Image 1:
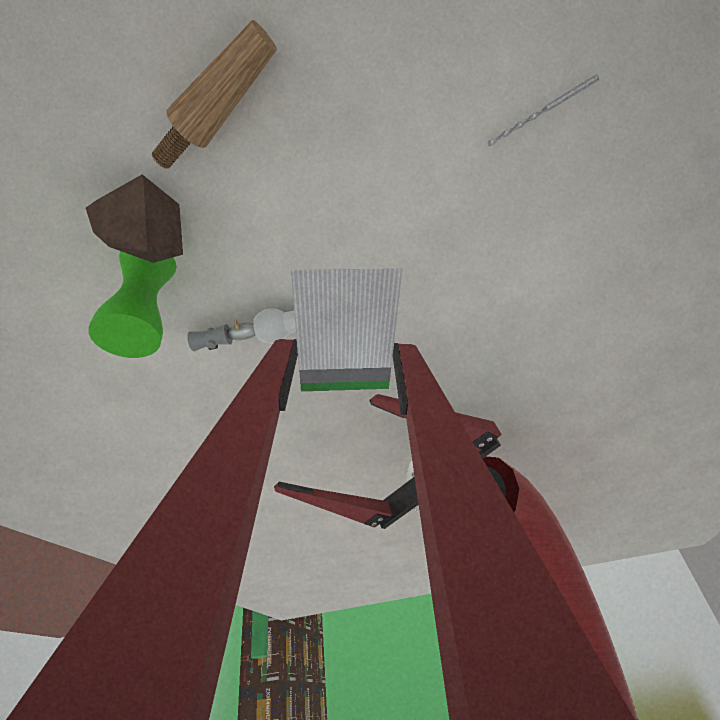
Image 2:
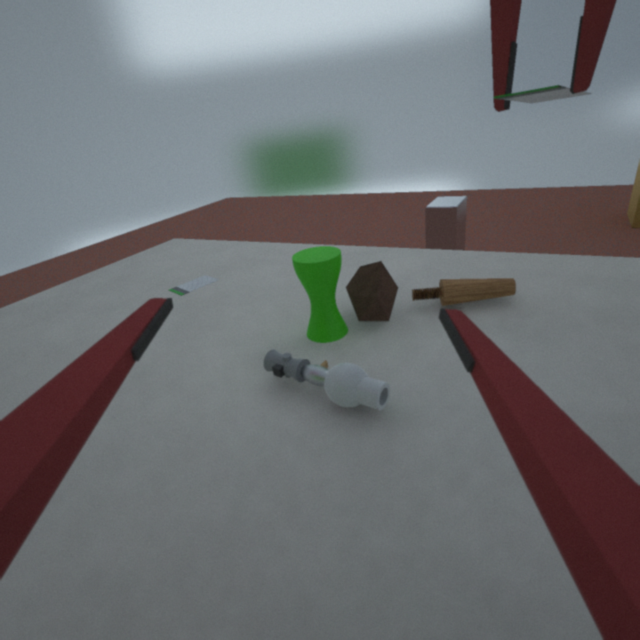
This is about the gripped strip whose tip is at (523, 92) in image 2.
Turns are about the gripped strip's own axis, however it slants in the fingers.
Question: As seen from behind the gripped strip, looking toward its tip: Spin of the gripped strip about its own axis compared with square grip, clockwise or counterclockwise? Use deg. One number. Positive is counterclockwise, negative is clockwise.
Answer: 5
